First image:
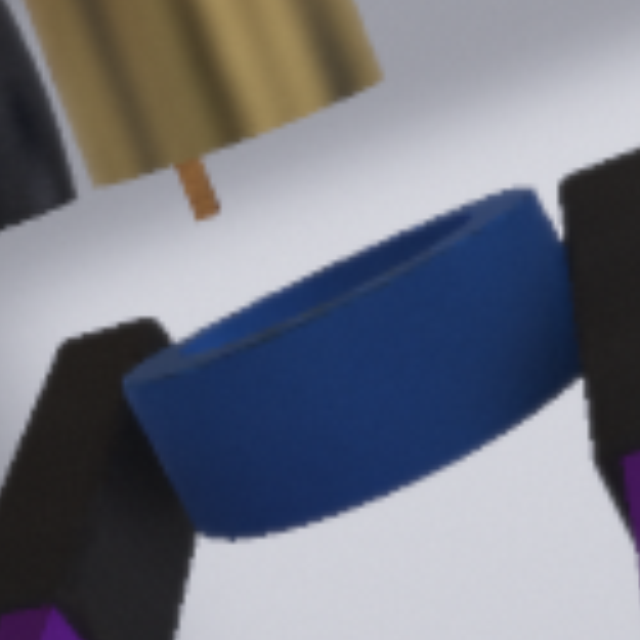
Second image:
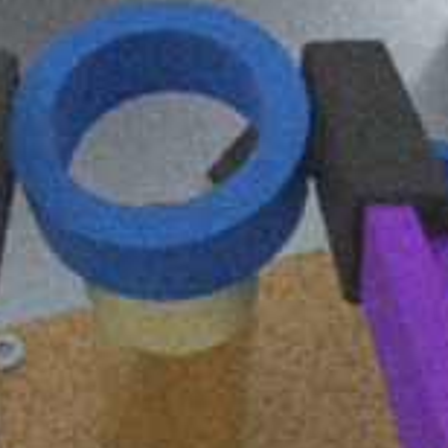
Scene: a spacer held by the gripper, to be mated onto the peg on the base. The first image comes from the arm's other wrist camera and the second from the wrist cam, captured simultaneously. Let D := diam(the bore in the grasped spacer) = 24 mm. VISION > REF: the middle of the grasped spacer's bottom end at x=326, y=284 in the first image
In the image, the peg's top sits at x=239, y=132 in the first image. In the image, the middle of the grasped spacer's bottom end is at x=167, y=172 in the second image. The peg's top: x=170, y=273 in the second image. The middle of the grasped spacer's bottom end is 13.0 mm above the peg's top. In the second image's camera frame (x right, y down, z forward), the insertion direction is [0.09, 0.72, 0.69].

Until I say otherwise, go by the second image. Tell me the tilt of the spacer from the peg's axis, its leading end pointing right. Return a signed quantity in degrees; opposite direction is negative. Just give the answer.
5.7
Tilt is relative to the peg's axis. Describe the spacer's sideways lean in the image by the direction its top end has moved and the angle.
Left, 5.7°
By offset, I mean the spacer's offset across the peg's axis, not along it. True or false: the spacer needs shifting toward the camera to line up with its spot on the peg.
True
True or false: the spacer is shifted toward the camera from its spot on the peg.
False
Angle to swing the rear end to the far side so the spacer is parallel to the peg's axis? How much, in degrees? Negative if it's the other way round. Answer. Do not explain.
3.7
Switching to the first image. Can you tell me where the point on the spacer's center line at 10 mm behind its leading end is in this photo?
x=387, y=403
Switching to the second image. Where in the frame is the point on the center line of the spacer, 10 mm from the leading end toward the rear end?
x=156, y=124
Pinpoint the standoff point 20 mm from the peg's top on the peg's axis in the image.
x=167, y=176
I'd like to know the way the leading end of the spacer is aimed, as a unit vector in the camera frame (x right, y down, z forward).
[0.19, 0.66, 0.72]
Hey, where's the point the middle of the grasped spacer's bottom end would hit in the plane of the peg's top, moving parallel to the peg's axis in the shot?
x=168, y=234
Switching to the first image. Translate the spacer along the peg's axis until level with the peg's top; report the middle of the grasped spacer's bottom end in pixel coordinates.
x=261, y=119
